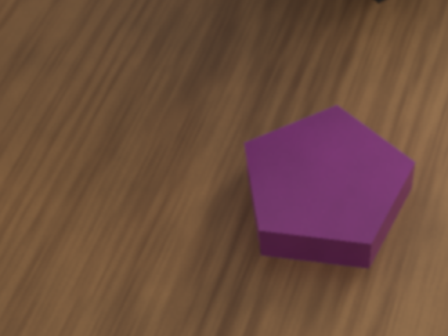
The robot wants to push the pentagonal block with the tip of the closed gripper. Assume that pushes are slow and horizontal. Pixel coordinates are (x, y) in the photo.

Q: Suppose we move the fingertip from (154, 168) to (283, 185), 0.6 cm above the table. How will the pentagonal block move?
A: It slides along with almost no turn.
